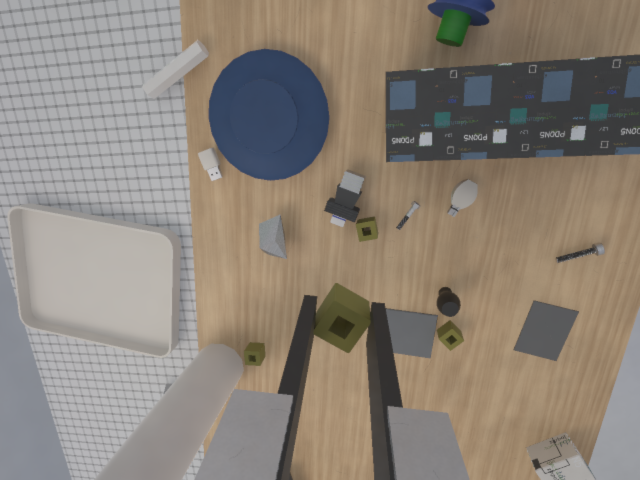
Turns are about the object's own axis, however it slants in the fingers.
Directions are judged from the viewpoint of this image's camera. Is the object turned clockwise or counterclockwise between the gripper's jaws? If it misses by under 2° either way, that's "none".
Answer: Clockwise
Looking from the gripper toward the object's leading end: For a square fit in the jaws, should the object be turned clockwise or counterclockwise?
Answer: Counterclockwise
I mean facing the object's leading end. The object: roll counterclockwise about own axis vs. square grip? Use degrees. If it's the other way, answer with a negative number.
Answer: 25.5
